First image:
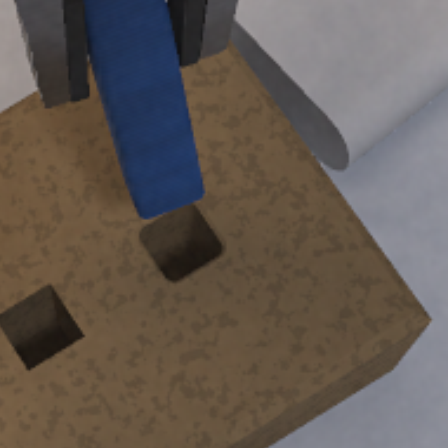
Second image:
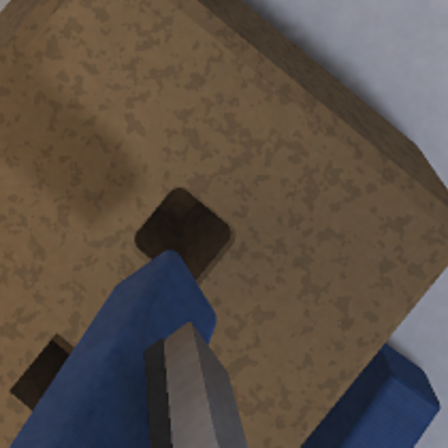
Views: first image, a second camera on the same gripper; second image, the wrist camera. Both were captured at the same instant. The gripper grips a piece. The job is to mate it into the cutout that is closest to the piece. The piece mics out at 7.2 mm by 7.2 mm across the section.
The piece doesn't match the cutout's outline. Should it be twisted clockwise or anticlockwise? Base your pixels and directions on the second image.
anticlockwise
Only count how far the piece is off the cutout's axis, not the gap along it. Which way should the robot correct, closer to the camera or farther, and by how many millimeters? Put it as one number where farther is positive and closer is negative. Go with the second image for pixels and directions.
+1 mm
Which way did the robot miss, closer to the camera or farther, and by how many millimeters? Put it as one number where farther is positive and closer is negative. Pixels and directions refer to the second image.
-1 mm
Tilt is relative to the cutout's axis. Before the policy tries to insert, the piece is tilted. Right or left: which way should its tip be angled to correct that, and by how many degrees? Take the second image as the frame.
Left, 13 degrees
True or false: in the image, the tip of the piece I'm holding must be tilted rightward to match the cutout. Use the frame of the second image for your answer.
False
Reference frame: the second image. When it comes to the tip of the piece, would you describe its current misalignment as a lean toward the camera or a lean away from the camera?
Away
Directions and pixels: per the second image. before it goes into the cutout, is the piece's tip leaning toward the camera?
no
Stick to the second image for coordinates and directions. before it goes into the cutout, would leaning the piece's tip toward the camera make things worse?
no
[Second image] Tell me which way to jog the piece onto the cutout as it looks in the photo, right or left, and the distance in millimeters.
Right, 2 millimeters
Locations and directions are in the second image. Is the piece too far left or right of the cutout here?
left
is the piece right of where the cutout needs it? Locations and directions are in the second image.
no
